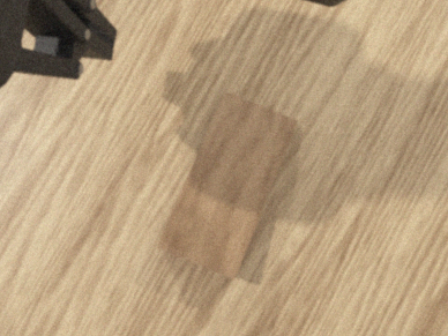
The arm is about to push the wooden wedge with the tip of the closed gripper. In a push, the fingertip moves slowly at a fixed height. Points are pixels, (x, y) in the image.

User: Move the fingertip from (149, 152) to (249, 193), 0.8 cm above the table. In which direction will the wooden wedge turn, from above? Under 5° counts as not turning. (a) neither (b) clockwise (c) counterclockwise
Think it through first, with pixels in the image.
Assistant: In the image, it goes mostly right.
The center of mass is at (221, 202).
The push's line passes above the center of mass.
Pushing right, above the center of mass, turns it clockwise.
Answer: b
